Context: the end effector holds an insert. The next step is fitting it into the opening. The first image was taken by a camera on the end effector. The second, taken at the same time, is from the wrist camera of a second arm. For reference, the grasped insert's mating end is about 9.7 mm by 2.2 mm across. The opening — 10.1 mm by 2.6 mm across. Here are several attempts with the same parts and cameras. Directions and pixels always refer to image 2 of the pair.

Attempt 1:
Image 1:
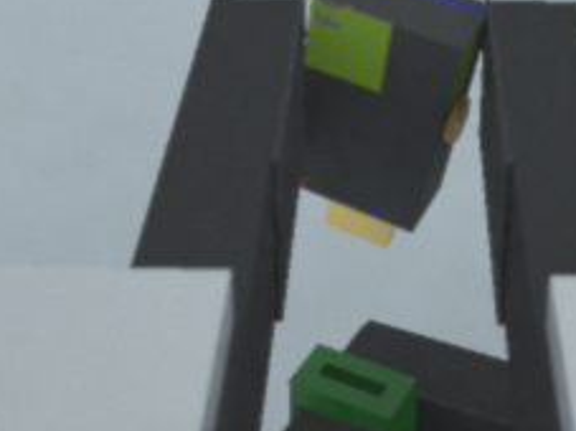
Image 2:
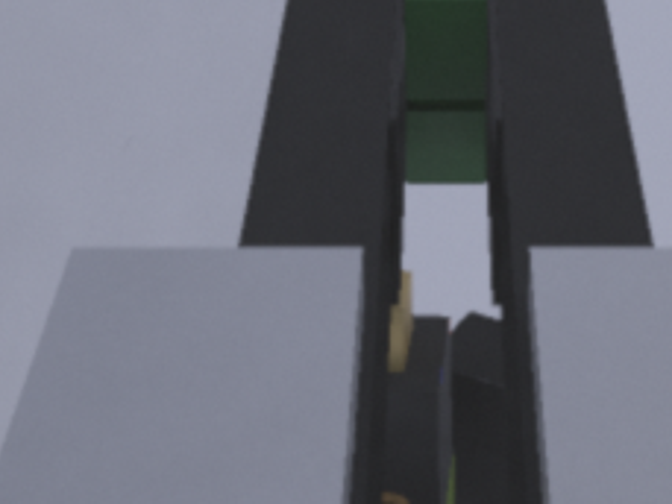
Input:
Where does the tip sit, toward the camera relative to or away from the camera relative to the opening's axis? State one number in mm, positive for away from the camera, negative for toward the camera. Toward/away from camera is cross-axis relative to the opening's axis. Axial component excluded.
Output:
2.2
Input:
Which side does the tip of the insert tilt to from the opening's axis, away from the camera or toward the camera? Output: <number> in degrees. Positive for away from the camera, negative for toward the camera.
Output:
9
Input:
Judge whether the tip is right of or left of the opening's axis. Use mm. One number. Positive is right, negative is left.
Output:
-5.6
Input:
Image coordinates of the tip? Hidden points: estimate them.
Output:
[399, 288]

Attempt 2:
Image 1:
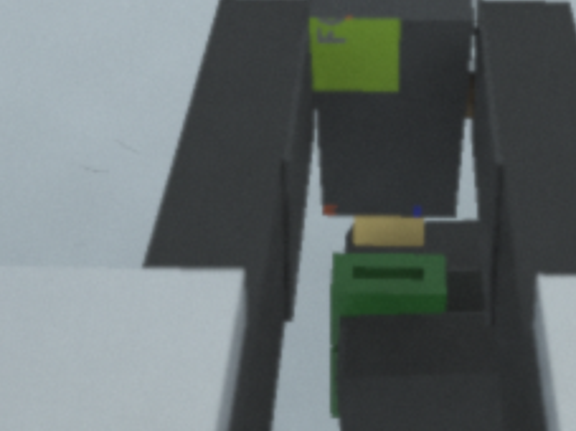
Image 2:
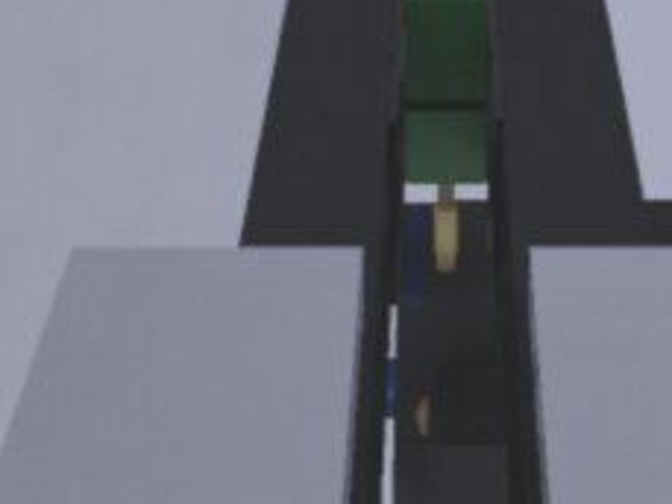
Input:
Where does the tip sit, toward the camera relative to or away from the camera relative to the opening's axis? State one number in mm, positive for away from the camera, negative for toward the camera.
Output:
0.0
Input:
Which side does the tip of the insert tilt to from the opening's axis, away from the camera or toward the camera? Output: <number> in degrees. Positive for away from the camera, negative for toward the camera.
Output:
0
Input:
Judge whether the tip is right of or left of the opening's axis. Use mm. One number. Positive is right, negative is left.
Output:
0.0
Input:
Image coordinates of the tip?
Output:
[446, 186]
